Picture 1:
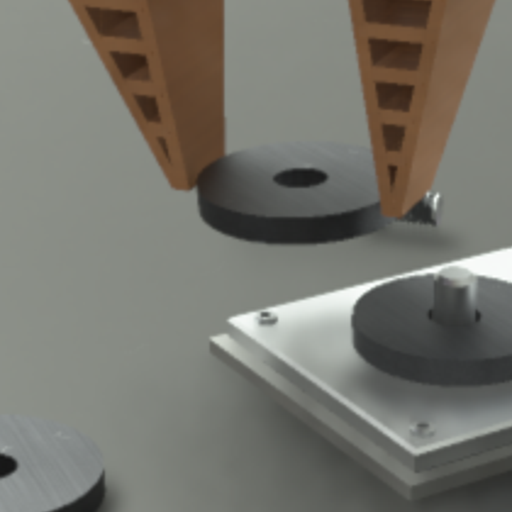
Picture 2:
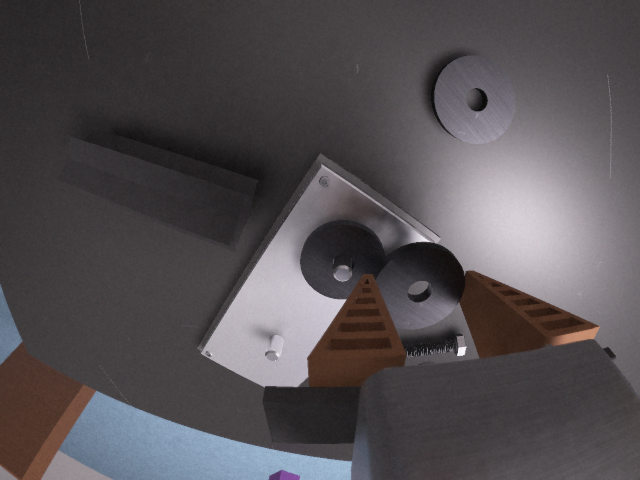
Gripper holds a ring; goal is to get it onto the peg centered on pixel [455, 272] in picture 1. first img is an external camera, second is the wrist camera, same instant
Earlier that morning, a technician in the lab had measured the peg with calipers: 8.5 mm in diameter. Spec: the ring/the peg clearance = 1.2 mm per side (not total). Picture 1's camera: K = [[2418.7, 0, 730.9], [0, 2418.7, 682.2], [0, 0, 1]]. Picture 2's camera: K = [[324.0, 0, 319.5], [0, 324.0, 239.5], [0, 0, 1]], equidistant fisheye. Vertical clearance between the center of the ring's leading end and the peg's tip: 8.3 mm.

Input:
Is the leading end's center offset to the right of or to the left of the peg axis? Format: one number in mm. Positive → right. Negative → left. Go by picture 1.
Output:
-29.9
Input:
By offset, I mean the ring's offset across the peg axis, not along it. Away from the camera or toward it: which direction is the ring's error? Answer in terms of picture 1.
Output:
Away from the camera.
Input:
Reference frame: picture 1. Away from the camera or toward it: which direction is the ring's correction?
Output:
Toward the camera.
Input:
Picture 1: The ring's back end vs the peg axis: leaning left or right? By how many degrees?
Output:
3° left
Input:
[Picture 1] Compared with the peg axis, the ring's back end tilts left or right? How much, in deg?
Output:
3° left
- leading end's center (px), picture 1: x=303, y=205
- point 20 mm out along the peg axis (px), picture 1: x=456, y=177
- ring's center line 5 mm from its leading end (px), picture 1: x=301, y=182
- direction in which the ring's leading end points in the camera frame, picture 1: [-0.02, 0.84, 0.54]
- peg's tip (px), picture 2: x=342, y=274
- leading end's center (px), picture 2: x=416, y=284
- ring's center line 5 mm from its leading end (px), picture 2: x=419, y=290
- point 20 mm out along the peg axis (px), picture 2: x=342, y=300
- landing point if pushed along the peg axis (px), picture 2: x=413, y=274
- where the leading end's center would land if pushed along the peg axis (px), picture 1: x=303, y=244
